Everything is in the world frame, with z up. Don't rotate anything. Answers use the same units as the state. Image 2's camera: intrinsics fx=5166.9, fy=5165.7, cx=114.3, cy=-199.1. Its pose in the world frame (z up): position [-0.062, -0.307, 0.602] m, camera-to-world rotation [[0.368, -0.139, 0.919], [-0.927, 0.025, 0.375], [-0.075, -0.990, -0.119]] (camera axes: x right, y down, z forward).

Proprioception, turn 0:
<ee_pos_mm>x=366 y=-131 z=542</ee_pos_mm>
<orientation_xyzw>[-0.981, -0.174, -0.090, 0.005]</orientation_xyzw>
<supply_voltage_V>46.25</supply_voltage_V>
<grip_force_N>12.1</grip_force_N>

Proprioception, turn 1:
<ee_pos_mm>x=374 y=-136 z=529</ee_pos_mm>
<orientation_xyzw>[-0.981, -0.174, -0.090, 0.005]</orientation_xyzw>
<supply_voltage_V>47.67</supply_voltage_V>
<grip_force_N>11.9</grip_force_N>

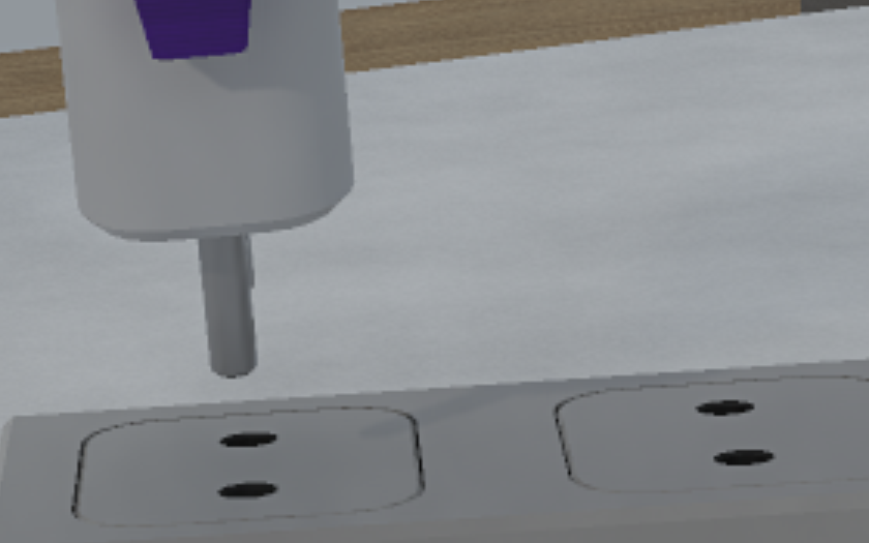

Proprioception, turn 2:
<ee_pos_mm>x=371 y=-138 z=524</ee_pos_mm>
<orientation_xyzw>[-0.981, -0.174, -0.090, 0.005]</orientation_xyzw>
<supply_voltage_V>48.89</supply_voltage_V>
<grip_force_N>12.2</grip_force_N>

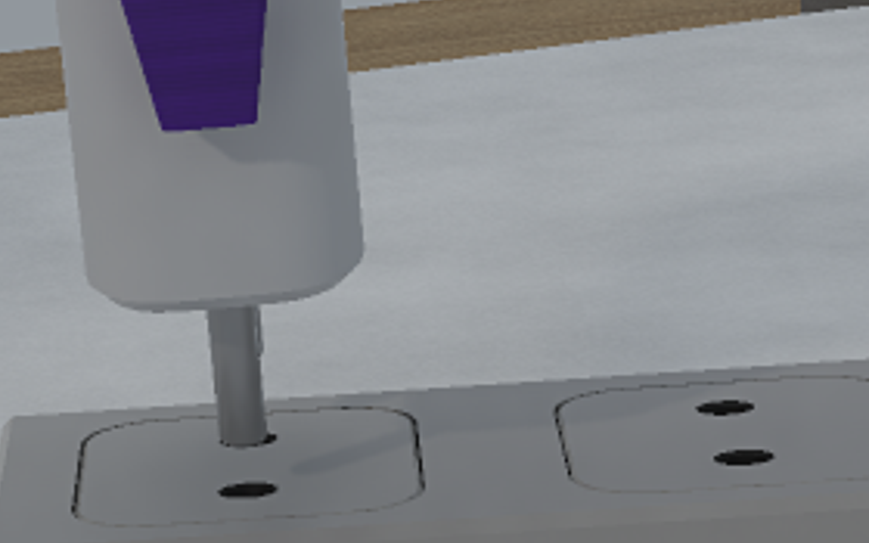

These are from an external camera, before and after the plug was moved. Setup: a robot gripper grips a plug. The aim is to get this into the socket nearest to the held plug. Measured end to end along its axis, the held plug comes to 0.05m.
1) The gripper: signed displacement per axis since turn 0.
x=5 y=-7 z=-18
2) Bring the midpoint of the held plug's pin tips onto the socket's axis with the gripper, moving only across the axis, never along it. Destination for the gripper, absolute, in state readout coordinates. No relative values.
x=371 y=-138 z=524
